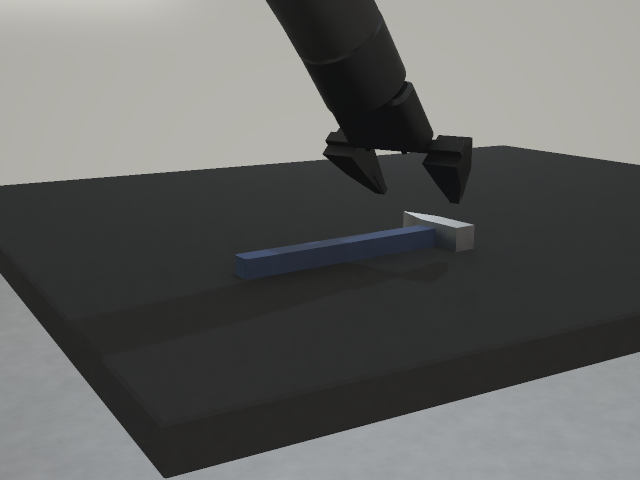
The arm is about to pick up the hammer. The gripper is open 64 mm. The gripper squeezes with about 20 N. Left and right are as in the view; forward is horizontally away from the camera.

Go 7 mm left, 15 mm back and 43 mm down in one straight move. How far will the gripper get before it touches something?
About 36 mm
